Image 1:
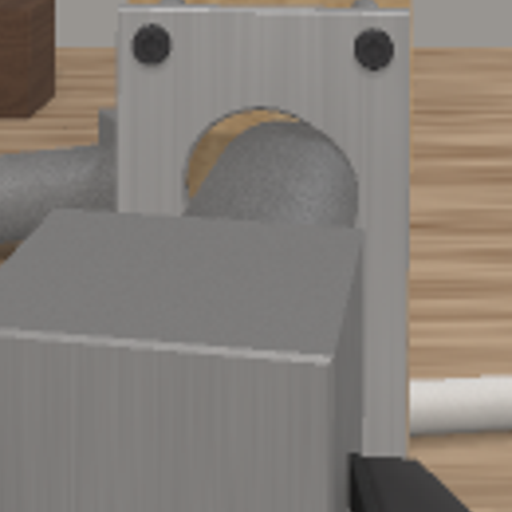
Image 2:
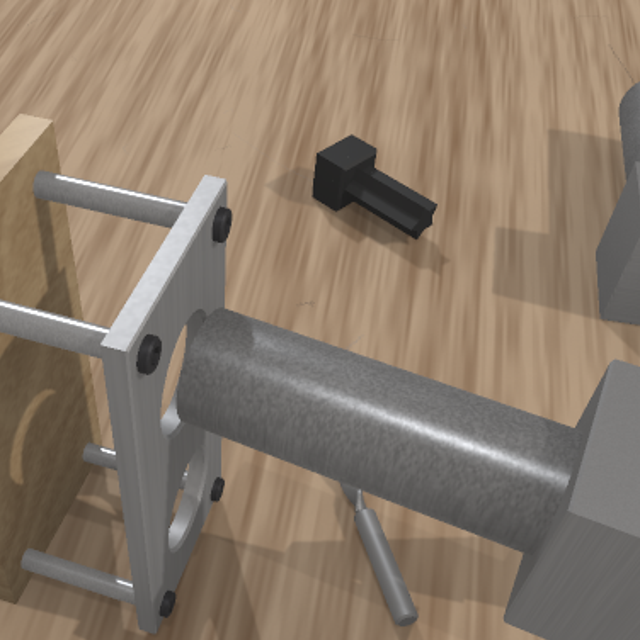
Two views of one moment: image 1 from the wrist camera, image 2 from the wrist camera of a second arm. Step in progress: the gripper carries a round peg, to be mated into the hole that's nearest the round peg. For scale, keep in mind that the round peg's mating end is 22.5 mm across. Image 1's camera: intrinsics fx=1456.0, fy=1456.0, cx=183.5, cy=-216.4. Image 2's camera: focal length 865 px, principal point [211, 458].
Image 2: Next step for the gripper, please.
Swing the round peg's back end 5.2 degrees up in the image and 4.0 degrees away from the camera, pivoting on its leading end. Shift the round peg 3 mm down in the image and 3 mm towards the camera. Then push it straight in.
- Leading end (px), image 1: [284, 193]
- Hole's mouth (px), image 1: [261, 187]
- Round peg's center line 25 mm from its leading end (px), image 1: [260, 248]
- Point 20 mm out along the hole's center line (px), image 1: [256, 229]
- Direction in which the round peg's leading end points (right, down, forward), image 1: [0.20, -0.02, 0.98]
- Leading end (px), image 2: [204, 365]
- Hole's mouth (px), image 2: [185, 375]
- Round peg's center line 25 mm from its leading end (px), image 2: [329, 411]
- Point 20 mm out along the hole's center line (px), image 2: [290, 402]
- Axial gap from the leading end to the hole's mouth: 2 mm
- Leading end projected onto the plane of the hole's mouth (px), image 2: [192, 362]
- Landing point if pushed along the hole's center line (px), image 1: [285, 189]

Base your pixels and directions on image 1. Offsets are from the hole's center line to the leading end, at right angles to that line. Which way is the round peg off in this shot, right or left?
It's off to the right.

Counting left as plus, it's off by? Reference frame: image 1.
-4 mm
